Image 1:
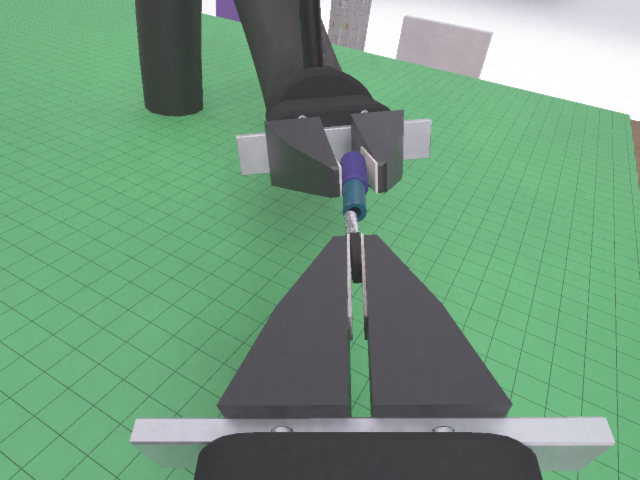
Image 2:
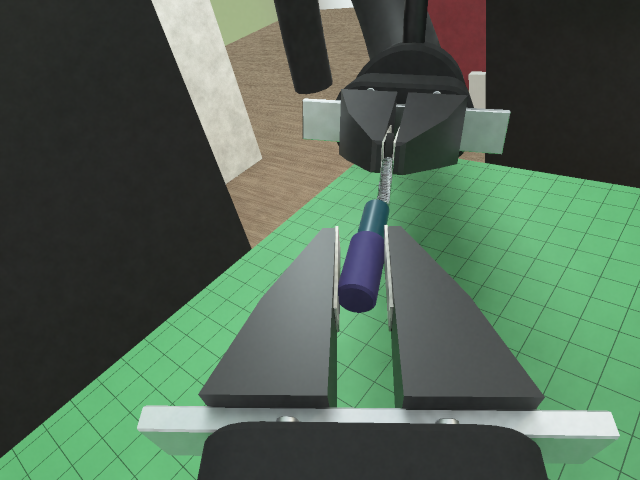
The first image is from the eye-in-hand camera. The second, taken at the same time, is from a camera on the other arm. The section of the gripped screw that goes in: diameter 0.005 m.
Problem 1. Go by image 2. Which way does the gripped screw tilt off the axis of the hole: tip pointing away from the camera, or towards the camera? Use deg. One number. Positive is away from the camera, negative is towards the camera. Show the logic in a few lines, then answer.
Tip at [382, 205]
30 mm back along its center line: [388, 156]
If it were straight, that would be at [391, 163]
The difference has a component of 7.1 px towards the camera
At about 2.08 px/mm, that's 7.1 / 2.08 = 3.4 mm
Its rear end leans asin(3.4 / 30) = 7° that way, so its tip points away from the camera
=> 7

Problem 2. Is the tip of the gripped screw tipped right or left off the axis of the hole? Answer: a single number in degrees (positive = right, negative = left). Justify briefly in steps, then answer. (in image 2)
Tip at [382, 205]
30 mm back along its center line: [388, 156]
If it were straight, that would be at [391, 163]
The difference has a component of 4.9 px left
At about 2.4 px/mm, that's 4.9 / 2.4 = 2.0 mm
Its rear end leans asin(2.0 / 30) = 4° that way, so its tip points right
=> 4
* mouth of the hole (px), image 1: [354, 212]
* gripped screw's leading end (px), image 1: [350, 216]
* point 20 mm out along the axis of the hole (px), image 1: [355, 242]
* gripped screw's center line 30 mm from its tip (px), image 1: [355, 254]
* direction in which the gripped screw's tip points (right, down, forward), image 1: [0.00, -0.46, 0.89]
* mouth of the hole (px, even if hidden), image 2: [376, 209]
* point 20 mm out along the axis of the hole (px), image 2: [383, 179]
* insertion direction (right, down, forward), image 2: [-0.23, 0.65, -0.73]
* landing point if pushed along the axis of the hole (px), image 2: [381, 209]
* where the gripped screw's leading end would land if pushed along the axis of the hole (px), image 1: [350, 212]

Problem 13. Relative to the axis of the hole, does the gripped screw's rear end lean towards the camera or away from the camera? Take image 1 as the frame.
towards
